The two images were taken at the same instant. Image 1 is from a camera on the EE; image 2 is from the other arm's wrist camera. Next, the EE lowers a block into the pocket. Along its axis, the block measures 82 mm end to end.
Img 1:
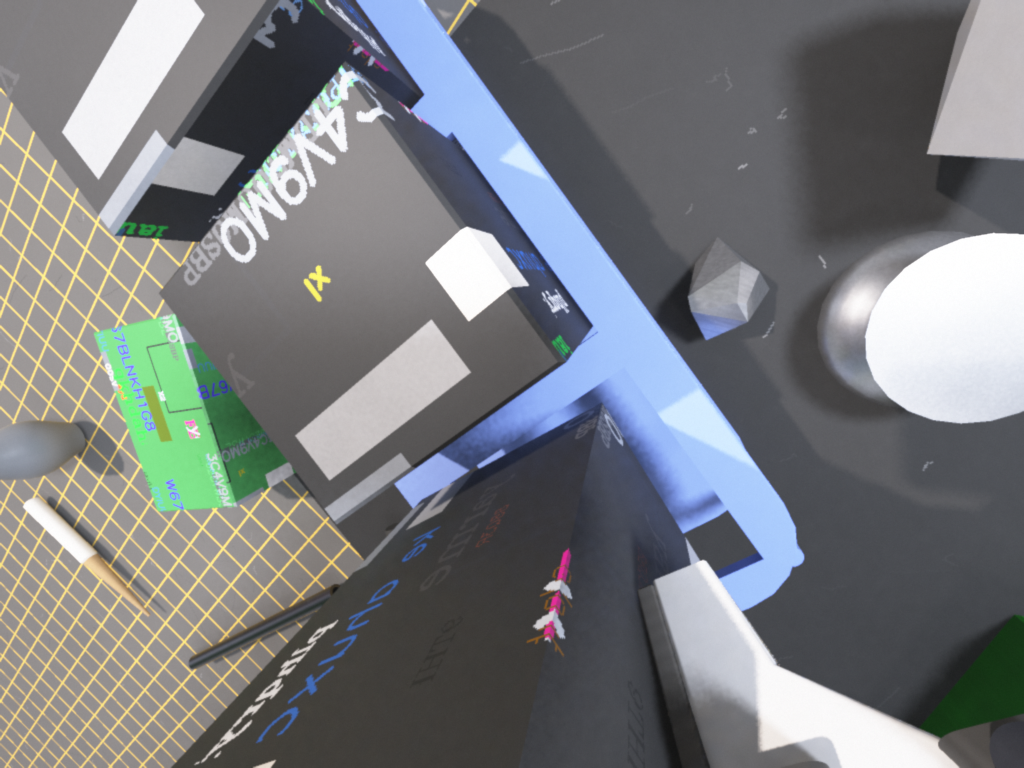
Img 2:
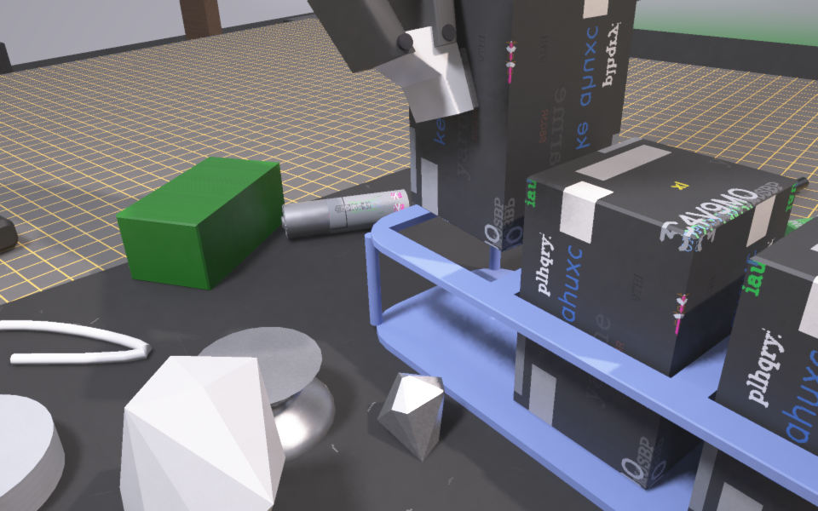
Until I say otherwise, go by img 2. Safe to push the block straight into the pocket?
Not yet. Twist the block 5° anticlockwise, as seen from its tail end. Move the block 6.1 mm to the left and 4.8 mm nearer to the camera. Then slide it straight in.
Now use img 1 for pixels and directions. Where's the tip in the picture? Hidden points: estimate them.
[563, 544]
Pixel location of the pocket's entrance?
[595, 518]
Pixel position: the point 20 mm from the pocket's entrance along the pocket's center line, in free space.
[587, 568]
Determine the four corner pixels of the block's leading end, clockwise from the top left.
[427, 499], [600, 406], [718, 595], [532, 659]
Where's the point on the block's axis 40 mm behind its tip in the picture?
[526, 693]
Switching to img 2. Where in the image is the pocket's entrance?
[490, 229]
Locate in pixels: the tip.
[508, 207]
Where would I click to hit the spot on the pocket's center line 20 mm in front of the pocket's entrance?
[492, 179]
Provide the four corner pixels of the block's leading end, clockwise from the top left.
[414, 203], [512, 173], [606, 212], [502, 252]
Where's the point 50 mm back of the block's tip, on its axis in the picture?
[514, 71]
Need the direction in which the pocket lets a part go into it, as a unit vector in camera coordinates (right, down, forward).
[0.03, 0.88, 0.47]
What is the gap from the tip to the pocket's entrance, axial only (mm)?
7.0 mm
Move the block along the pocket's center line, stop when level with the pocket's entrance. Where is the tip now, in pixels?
[507, 224]
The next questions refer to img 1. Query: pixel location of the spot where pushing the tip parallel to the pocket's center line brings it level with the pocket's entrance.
[567, 528]
